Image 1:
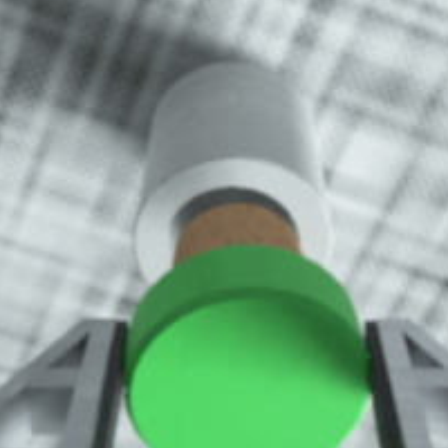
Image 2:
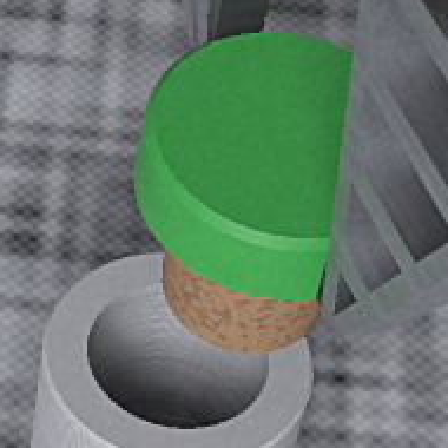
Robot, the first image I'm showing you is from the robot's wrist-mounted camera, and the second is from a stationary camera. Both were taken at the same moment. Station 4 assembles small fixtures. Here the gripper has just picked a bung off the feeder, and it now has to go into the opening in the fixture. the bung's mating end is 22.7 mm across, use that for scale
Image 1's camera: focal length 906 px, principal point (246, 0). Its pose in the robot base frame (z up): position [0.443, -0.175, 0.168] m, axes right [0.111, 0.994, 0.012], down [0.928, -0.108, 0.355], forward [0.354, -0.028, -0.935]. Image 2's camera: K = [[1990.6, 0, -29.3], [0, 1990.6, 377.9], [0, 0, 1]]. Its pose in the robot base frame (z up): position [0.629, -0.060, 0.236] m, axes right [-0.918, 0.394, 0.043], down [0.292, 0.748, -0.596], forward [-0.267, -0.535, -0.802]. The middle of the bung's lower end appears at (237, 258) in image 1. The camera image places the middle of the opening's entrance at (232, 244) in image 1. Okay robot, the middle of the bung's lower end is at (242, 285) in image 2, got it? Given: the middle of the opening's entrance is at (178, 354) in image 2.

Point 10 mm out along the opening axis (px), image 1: (232, 281)
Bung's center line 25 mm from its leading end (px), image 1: (247, 375)
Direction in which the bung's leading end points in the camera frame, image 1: [-0.06, -0.35, 0.94]
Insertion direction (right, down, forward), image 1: [-0.01, -0.36, 0.93]
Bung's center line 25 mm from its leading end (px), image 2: (283, 151)
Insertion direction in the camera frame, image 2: [-0.04, 0.60, 0.80]
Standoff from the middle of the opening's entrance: 12.5 mm
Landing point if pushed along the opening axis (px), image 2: (227, 348)
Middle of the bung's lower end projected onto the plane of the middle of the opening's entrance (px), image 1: (237, 212)

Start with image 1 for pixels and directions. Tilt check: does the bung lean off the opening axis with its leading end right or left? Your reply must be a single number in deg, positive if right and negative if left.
-3

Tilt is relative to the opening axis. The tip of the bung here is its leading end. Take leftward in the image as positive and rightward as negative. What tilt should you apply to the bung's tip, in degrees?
-3°

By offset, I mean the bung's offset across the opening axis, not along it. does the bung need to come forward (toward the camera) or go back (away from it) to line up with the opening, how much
back, 6.4 mm

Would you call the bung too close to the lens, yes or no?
Yes

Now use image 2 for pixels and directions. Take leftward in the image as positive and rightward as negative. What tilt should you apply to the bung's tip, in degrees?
-2°

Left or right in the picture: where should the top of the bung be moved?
Left

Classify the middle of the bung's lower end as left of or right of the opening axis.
Right

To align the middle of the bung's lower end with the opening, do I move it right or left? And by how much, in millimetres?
Left, 5.9 mm
